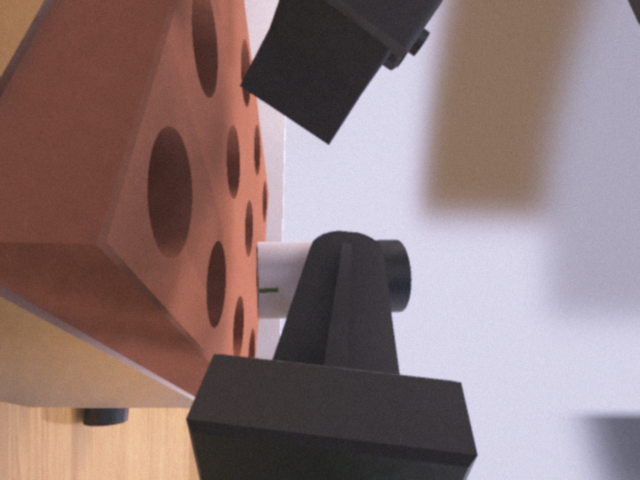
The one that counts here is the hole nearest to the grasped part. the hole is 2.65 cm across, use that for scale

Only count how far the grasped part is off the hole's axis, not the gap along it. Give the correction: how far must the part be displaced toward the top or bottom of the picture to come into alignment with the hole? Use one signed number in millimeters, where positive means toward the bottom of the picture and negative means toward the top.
+1.2 mm

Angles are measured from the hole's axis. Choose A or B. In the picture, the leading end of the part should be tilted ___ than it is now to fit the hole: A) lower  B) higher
B

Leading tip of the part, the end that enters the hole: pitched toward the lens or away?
Toward the lens

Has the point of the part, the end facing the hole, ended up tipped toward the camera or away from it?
Toward the camera

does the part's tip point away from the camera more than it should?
no

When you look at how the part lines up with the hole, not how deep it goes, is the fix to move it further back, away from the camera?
No
